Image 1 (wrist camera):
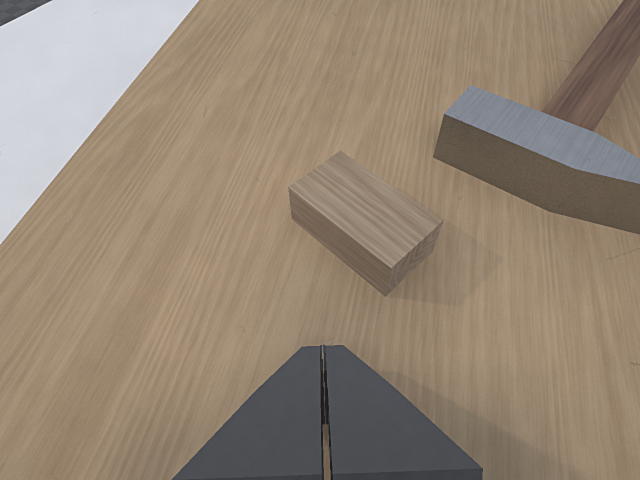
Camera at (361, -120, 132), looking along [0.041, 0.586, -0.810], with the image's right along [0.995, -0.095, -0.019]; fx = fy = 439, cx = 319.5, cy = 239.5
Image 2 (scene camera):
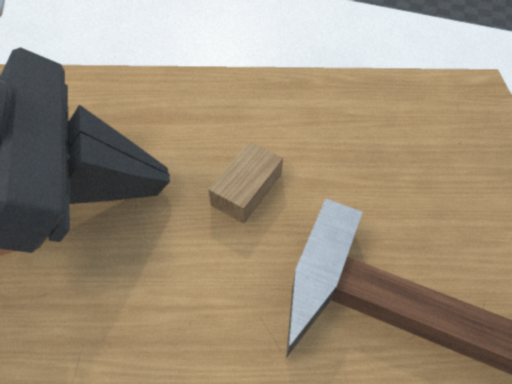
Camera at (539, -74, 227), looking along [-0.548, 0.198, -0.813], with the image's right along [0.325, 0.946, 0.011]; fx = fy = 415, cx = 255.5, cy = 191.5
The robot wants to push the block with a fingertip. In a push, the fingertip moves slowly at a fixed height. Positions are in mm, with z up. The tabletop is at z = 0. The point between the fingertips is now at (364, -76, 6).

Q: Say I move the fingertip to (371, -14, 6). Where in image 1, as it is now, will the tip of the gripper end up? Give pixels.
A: (327, 206)

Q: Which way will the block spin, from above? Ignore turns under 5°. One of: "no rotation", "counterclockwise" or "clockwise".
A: clockwise

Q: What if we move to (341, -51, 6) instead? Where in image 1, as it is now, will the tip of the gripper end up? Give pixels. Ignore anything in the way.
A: (247, 301)
